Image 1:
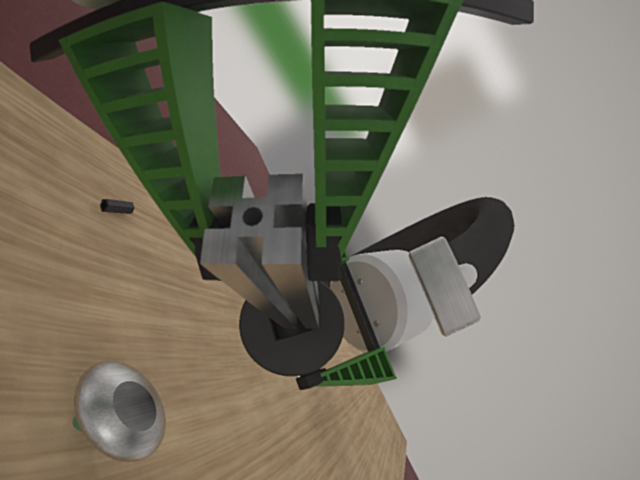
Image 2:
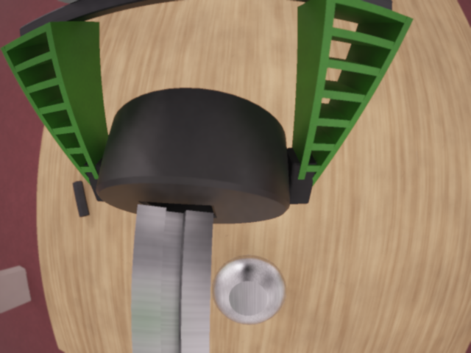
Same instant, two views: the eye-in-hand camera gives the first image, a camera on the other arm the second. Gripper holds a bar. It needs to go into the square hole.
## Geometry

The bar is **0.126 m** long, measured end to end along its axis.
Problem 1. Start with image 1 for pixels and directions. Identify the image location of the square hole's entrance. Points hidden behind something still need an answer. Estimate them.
[288, 317]
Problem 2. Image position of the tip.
[301, 311]
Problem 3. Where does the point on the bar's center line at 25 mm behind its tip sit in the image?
[297, 304]
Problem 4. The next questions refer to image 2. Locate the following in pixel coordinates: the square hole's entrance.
[181, 210]
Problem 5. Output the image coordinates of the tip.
[173, 214]
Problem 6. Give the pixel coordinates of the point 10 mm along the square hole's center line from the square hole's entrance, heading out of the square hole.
[179, 240]
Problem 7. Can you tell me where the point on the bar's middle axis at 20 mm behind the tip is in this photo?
[169, 281]
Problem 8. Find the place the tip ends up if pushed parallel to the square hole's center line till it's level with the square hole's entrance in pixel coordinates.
[173, 205]
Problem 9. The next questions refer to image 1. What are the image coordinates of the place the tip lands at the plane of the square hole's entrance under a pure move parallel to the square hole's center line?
[301, 312]
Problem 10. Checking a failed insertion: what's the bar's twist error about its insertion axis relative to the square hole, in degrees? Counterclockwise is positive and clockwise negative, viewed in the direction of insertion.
-18°
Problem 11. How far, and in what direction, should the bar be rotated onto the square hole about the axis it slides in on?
18 degrees counterclockwise
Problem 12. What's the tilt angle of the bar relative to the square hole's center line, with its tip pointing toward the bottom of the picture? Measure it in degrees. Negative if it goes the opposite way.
0
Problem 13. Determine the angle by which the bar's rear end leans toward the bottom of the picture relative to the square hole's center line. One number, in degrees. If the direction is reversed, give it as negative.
0
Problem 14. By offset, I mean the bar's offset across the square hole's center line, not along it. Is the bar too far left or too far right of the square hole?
right
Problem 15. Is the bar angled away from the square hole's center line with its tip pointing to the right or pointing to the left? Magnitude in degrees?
0 deg
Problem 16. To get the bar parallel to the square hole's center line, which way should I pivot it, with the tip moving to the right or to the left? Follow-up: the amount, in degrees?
0 deg
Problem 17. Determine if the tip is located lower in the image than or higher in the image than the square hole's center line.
higher
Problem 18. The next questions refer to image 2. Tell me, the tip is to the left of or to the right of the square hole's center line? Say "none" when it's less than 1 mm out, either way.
left
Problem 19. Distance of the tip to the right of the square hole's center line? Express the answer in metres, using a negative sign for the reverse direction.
-0.0026
